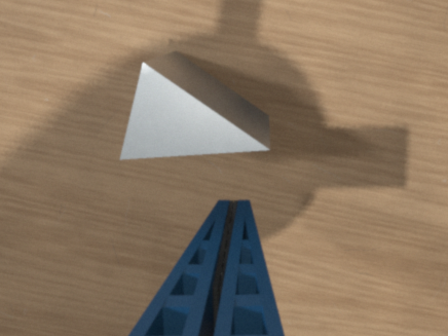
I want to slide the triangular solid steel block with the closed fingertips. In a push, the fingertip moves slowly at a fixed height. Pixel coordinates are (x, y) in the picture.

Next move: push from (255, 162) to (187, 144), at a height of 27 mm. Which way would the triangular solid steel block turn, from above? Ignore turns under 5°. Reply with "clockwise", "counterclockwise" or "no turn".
no turn
